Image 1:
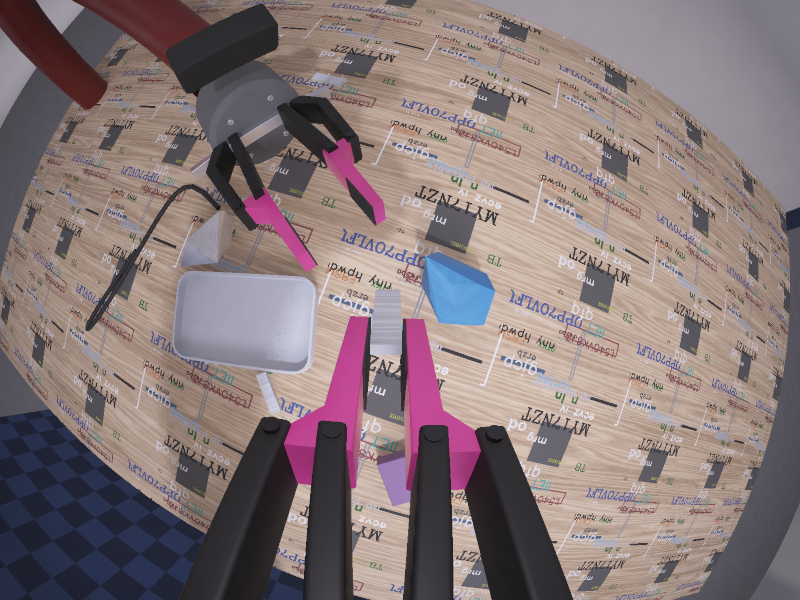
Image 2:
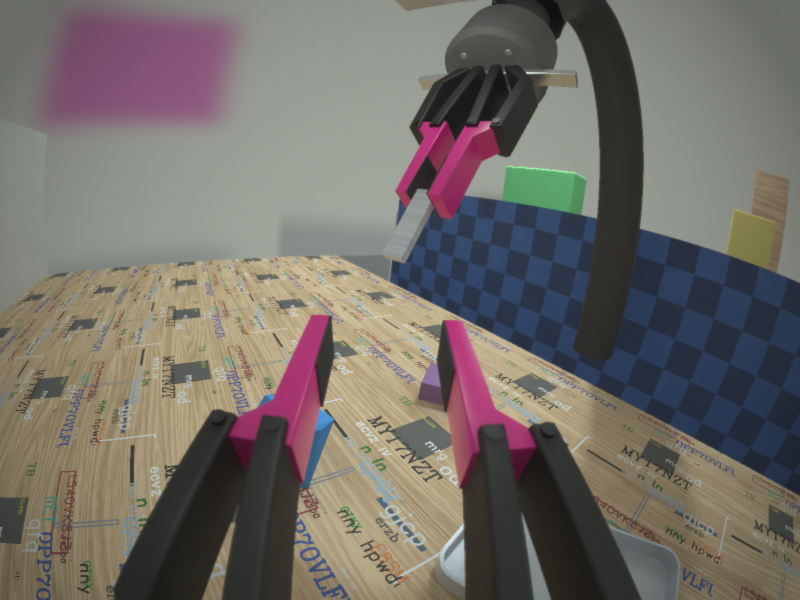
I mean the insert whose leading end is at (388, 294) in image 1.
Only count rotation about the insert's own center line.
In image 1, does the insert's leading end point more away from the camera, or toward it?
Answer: Away

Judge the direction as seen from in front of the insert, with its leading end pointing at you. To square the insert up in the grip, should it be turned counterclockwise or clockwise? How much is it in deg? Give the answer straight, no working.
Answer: Counterclockwise, 2.6°

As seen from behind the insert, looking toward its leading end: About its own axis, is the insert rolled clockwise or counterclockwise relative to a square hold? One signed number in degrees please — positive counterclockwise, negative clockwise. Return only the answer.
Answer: 2.6
